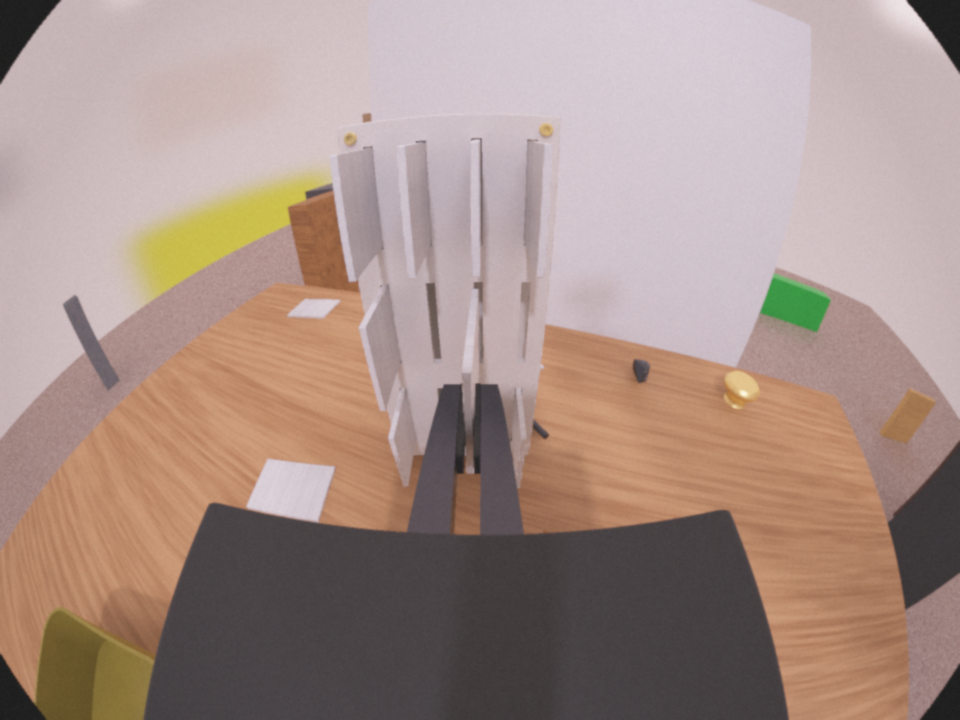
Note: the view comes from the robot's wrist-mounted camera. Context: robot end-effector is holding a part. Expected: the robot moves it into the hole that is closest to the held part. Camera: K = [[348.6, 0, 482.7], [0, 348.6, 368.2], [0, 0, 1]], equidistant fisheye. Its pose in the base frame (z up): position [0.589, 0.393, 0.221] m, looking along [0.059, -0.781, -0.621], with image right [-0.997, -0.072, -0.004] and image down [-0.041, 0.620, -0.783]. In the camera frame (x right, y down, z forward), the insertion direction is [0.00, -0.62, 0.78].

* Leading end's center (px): [475, 334]
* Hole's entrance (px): [478, 325]
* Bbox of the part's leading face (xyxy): [472, 288, 478, 374]
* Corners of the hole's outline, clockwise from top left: [473, 282], [482, 281], [483, 363], [475, 363]
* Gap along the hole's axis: 11 mm
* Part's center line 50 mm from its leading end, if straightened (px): [473, 419]
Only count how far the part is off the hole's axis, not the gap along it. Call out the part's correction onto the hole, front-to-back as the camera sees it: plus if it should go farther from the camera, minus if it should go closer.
+2 mm
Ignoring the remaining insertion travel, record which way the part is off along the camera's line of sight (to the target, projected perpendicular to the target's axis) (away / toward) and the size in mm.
Toward, 2 mm
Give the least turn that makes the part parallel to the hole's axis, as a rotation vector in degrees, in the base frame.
[-4, 0, 1]
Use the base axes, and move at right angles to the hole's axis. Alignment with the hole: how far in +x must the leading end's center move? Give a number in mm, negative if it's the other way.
-1
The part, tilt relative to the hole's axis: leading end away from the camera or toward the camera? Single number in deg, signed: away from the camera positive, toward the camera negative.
+4
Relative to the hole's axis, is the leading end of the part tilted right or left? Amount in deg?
Right, 1°
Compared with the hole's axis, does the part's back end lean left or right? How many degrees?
Left, 1°
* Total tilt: 4°
